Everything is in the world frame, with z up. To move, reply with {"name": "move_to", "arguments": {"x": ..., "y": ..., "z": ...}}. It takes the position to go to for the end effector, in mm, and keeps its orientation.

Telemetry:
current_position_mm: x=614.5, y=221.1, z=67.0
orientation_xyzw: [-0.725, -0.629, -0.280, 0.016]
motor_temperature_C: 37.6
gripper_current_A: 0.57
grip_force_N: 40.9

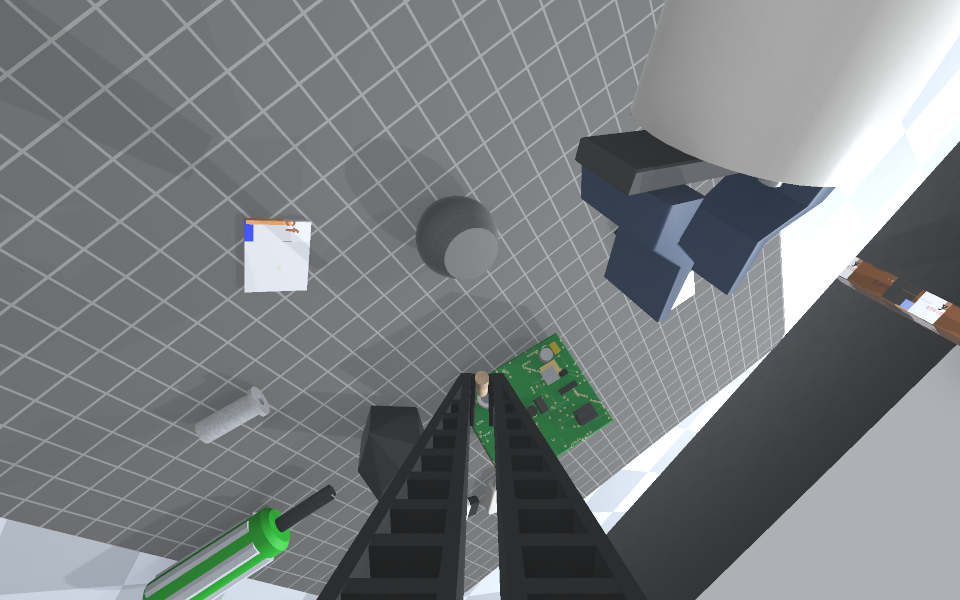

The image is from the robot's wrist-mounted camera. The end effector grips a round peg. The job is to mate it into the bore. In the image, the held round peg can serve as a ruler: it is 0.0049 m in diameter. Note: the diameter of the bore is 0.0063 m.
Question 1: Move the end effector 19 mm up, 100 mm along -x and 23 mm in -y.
{"name": "move_to", "arguments": {"x": 514.5, "y": 198.1, "z": 86.0}}
